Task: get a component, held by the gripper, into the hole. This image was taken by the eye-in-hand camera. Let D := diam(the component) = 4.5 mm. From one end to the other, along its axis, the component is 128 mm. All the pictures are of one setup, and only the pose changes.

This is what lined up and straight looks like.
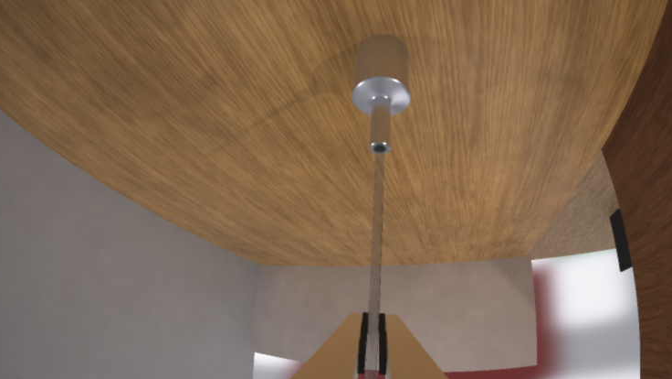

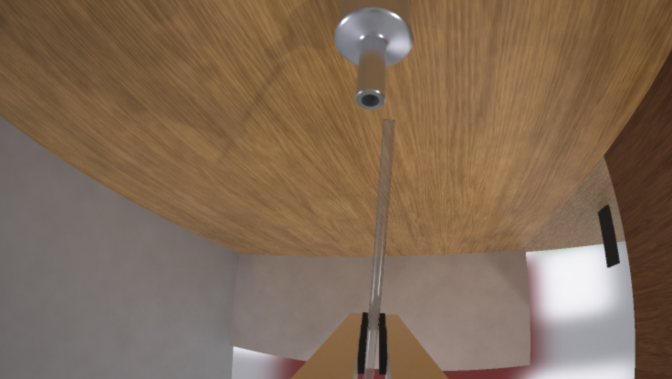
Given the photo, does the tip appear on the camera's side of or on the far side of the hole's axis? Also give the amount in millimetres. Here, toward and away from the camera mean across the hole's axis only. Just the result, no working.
6.6 mm to the far side
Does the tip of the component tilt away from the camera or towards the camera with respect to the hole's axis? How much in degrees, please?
29° towards
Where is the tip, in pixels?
(389, 120)
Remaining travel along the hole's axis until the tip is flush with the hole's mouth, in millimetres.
3.2 mm

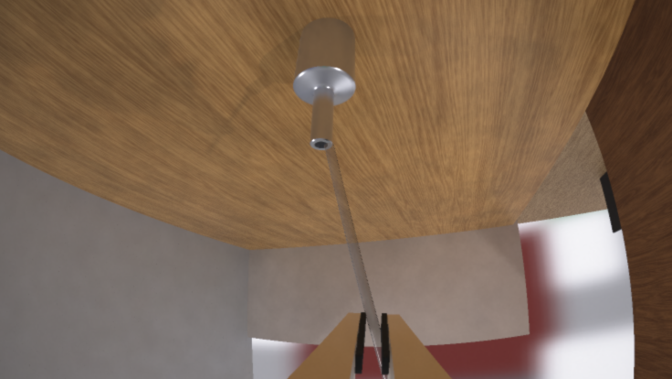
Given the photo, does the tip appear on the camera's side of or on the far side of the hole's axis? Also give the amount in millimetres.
4.9 mm to the camera's side
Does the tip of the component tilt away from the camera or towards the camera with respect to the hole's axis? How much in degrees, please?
3° towards
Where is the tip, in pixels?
(328, 144)
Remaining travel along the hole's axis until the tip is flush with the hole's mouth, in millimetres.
2.6 mm

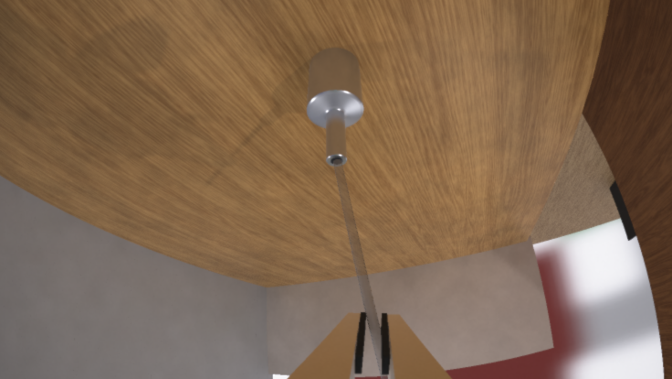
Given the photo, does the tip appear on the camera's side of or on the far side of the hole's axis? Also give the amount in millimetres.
1.2 mm to the camera's side
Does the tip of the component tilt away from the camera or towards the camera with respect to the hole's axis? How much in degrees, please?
2° away
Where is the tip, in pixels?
(337, 161)
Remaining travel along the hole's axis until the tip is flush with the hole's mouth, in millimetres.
1.3 mm

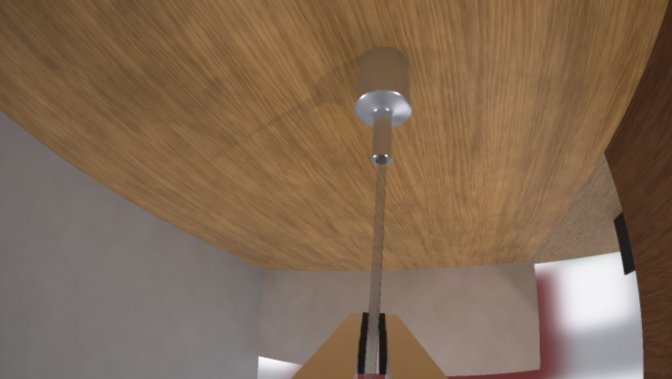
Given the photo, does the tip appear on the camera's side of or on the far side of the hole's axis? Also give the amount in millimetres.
3.7 mm to the camera's side
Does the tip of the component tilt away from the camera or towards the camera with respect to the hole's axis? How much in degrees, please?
2° away
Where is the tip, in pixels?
(382, 157)
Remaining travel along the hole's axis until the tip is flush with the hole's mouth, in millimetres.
0.2 mm

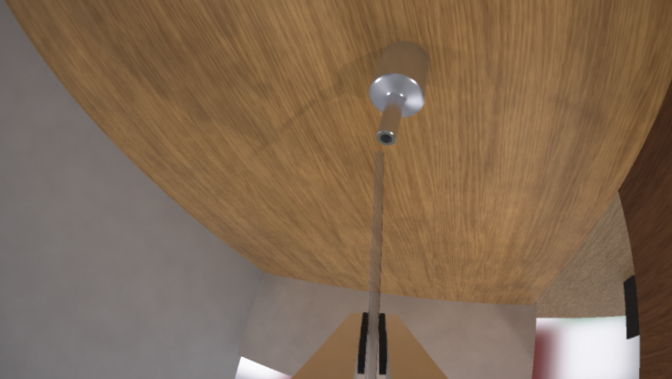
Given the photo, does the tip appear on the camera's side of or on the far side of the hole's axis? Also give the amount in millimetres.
1.0 mm to the far side
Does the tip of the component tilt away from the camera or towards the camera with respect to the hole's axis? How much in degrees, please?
6° towards
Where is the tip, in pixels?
(379, 153)
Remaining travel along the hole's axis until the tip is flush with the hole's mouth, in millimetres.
9.8 mm

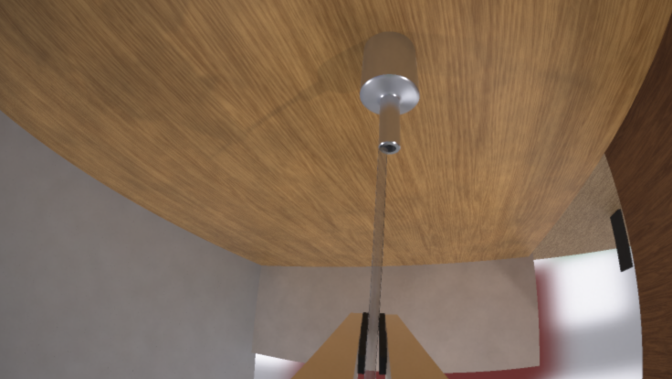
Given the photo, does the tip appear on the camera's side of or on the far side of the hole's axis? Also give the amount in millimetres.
0.3 mm to the camera's side
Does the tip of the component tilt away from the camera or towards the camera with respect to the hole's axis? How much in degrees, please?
3° towards
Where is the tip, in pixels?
(382, 149)
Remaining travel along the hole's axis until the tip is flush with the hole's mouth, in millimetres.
0.9 mm

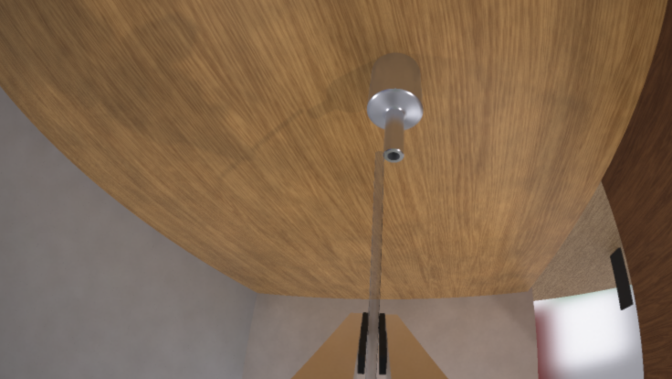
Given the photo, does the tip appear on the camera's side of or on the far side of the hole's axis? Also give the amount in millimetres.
4.0 mm to the camera's side
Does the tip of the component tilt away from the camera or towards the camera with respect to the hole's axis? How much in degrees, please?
8° towards
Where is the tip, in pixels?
(379, 153)
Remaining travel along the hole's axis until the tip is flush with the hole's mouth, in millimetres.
2.3 mm
